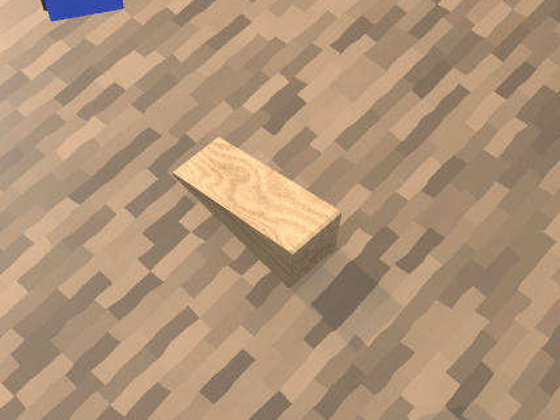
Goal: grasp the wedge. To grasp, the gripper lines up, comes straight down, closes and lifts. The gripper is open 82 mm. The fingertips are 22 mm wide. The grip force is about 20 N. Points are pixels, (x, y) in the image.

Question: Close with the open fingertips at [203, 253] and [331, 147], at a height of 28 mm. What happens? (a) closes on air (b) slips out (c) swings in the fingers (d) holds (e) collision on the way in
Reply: d
